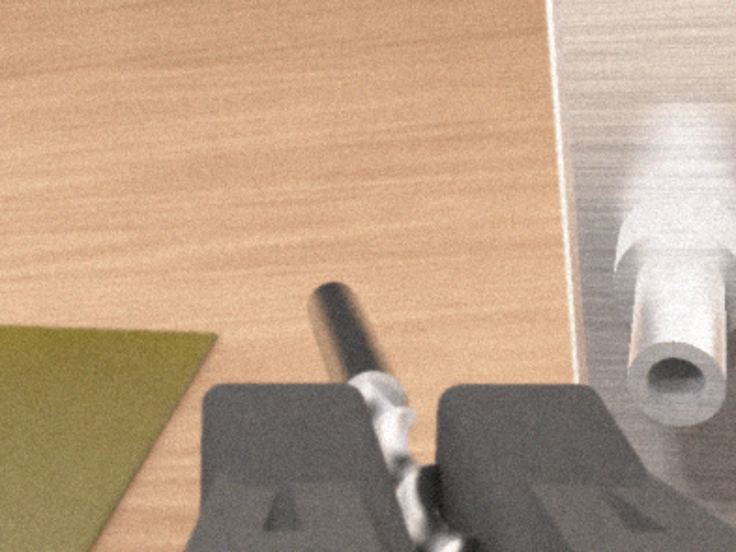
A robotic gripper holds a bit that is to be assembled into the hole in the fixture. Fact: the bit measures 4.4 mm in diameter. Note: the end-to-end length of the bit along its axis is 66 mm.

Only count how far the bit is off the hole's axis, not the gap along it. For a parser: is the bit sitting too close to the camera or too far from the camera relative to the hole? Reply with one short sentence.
It is too close to the camera.
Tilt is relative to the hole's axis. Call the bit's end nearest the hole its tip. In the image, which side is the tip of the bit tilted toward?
Left
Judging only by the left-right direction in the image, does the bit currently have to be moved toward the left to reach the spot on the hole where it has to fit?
No
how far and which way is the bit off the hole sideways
26.9 mm left
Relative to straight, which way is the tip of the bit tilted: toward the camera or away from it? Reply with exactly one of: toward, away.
away
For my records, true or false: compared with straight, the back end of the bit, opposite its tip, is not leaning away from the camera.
True
